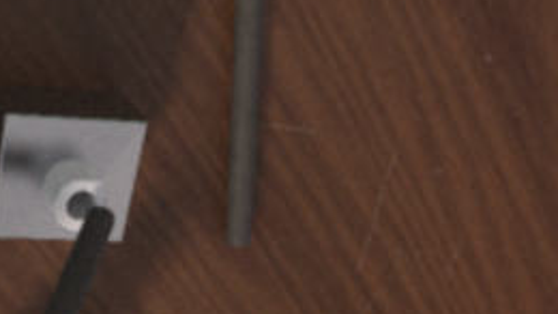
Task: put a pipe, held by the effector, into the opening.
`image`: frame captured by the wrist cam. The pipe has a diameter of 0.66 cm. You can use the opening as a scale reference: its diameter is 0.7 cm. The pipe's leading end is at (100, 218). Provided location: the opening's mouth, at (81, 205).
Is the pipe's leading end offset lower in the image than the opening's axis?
Yes
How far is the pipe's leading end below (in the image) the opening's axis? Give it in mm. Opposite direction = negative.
2.0
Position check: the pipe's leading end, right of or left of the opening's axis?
Right
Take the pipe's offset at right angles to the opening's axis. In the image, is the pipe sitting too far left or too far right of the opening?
Right
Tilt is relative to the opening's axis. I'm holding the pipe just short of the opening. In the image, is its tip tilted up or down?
Up
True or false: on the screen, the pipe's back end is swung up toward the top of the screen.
False
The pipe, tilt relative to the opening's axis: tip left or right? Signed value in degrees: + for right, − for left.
27
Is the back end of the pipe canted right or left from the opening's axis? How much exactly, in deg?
Left, 27 degrees
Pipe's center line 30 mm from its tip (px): (67, 300)
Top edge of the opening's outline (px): (82, 190)
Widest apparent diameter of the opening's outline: 32 px
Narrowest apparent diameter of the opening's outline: 28 px
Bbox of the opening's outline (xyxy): [66, 190, 96, 220]
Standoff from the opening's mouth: 3.3 mm
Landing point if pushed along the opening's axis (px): (96, 212)
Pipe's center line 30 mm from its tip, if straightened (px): (141, 280)
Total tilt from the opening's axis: 30 degrees
